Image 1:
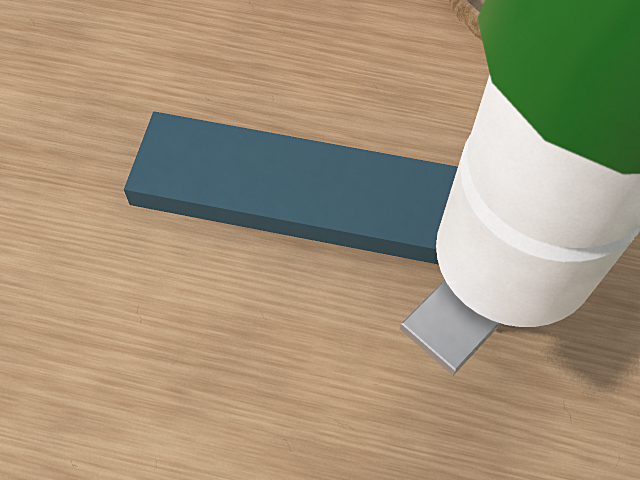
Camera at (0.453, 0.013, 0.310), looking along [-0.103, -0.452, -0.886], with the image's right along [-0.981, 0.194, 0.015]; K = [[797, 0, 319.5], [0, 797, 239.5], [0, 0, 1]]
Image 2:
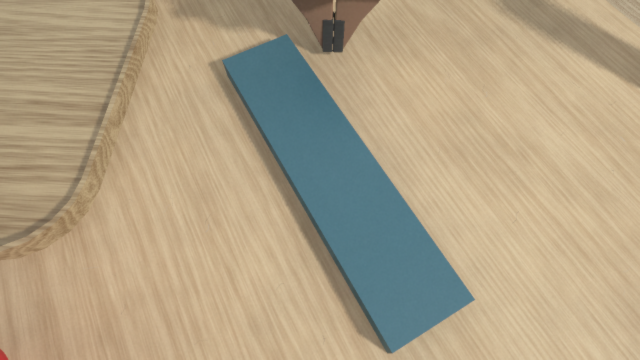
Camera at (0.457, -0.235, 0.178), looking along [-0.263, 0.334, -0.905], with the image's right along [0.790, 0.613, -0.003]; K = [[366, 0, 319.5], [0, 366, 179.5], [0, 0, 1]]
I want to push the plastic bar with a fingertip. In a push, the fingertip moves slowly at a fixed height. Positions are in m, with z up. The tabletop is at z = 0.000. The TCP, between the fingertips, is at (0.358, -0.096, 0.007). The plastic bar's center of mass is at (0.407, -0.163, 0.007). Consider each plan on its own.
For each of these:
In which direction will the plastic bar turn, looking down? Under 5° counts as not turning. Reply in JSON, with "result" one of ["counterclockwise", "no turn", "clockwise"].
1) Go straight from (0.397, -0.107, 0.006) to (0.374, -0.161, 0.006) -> {"result": "counterclockwise"}
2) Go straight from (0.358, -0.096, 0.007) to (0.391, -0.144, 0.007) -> {"result": "counterclockwise"}
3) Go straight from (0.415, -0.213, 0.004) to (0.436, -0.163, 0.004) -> {"result": "counterclockwise"}
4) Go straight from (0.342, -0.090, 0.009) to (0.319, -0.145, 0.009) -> {"result": "counterclockwise"}
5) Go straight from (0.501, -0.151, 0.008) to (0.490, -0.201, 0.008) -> {"result": "clockwise"}
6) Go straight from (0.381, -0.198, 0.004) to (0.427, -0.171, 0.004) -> {"result": "counterclockwise"}
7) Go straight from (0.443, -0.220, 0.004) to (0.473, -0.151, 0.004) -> {"result": "counterclockwise"}
